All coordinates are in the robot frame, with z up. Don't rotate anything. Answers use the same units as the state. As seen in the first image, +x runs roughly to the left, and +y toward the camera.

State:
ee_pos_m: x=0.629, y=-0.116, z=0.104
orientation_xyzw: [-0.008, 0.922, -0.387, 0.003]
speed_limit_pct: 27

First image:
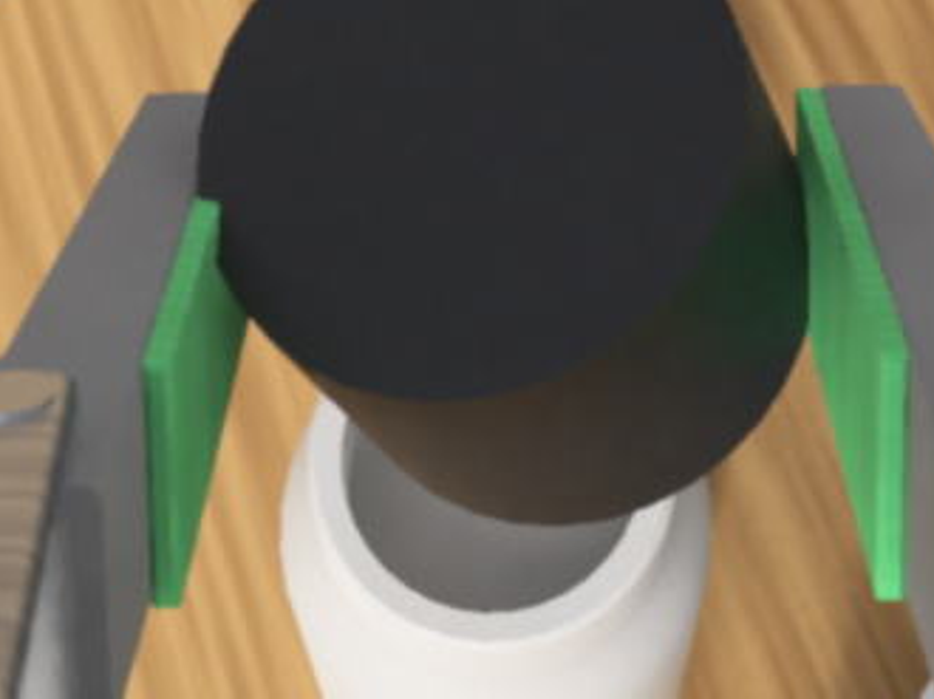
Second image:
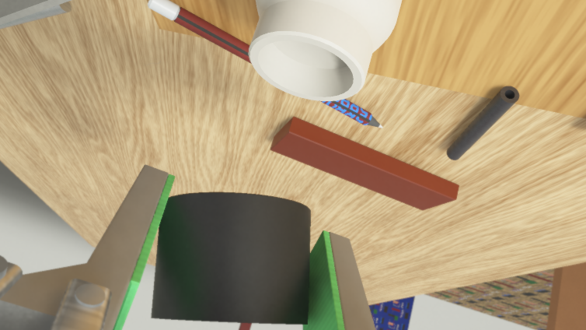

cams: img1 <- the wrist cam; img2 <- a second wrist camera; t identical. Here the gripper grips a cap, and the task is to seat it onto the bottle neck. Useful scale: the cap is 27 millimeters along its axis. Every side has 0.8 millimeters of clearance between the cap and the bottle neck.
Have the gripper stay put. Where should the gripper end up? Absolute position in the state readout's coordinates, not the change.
x=0.629, y=-0.116, z=0.104

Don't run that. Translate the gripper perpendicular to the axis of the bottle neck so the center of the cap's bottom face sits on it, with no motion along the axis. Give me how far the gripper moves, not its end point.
x=0.006, y=0.001, z=0.000

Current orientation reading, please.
[-0.008, 0.922, -0.387, 0.003]
